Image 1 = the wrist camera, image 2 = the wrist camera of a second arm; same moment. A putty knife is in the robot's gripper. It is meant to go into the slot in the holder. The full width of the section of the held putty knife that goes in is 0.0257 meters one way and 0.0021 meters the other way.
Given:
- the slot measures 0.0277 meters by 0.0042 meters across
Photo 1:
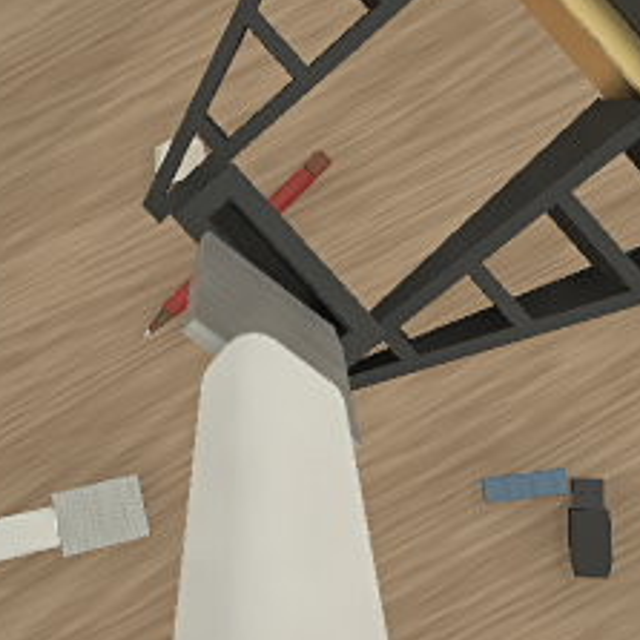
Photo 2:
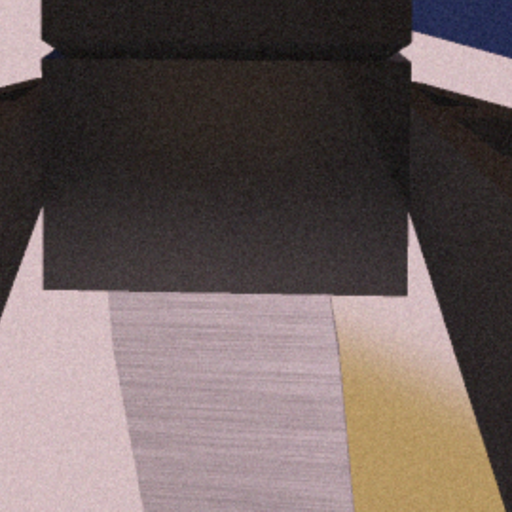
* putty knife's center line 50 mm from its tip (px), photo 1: (275,441)
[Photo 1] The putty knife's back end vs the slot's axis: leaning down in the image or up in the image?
down
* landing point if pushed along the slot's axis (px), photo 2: (215,257)
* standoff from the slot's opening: 0.0033 m
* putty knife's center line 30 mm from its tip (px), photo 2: (245,496)
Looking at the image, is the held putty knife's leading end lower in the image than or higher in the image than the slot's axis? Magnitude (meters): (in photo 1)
lower, 0.0006 m
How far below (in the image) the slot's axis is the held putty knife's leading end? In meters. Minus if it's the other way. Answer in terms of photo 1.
0.0006
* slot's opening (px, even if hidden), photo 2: (224,265)
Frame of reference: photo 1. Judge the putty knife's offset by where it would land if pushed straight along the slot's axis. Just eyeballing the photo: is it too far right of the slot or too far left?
It's too far left.
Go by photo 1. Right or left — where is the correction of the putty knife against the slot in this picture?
Right
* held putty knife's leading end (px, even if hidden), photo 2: (215,286)
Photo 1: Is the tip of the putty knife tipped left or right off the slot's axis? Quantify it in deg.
right, 5 degrees
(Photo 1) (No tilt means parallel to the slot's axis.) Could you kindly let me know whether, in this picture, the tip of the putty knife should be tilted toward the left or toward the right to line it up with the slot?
The tip should be tilted toward the left.
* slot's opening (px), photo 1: (280,275)
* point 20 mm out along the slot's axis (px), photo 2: (223,445)
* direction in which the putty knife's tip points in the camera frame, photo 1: [0.00, -0.26, 0.97]
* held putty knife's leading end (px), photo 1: (269,281)
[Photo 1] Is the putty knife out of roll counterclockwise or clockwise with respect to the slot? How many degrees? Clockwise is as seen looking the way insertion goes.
counterclockwise, 9 degrees
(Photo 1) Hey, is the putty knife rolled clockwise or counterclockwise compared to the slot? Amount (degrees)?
counterclockwise, 9 degrees
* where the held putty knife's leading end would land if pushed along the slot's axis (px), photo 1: (267,279)
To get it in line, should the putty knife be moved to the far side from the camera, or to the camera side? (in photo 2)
To the camera side, 2.0 mm.
